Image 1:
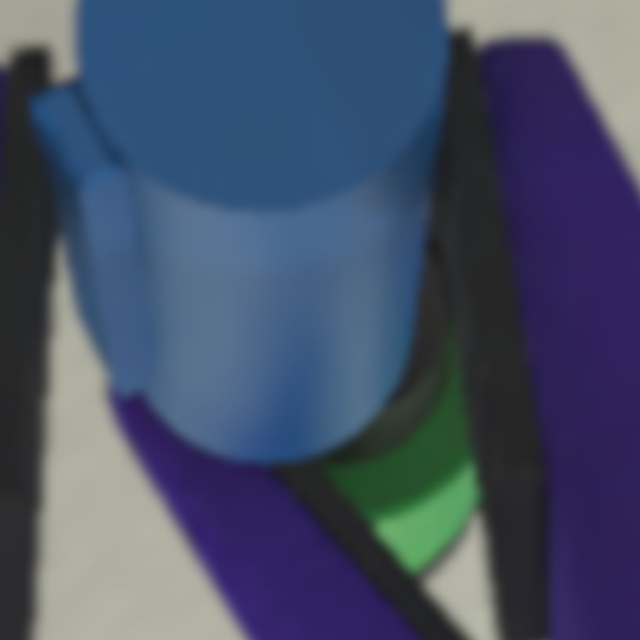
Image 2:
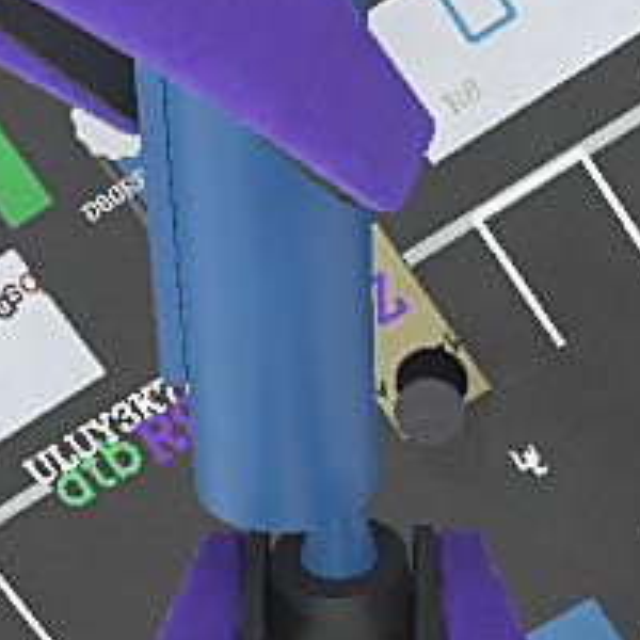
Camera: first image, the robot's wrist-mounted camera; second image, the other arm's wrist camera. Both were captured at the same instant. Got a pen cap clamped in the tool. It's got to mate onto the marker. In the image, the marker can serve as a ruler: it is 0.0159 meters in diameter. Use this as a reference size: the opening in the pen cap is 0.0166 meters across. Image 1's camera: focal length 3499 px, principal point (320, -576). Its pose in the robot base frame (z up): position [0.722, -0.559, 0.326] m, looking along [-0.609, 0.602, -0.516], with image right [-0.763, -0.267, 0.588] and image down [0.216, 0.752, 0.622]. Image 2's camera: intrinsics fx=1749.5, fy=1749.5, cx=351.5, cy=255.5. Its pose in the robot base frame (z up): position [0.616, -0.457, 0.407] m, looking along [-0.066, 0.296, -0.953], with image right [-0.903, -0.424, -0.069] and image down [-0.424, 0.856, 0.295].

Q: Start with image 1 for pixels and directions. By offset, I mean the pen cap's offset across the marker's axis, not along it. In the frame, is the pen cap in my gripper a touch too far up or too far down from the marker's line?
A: down

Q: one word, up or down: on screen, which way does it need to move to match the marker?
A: up

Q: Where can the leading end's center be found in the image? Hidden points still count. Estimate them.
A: (267, 315)

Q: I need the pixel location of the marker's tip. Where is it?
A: (340, 283)

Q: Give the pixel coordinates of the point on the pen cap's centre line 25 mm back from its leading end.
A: (265, 208)

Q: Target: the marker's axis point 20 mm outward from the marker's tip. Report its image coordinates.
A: (344, 197)

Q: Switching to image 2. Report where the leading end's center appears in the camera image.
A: (286, 481)

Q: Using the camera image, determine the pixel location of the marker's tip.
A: (337, 498)

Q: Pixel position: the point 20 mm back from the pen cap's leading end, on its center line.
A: (278, 309)

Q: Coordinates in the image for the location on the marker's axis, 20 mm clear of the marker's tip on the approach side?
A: (331, 326)

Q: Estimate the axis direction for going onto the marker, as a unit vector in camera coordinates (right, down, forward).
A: [0.02, 0.89, 0.45]

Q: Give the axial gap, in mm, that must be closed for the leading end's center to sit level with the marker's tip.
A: 1 mm

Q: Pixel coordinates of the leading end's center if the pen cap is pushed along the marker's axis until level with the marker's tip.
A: (287, 492)

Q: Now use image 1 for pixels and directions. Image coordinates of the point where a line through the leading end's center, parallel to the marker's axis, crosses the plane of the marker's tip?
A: (268, 320)

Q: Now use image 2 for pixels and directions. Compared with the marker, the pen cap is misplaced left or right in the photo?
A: Left

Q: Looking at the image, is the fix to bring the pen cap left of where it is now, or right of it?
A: The fix is to bring it right.
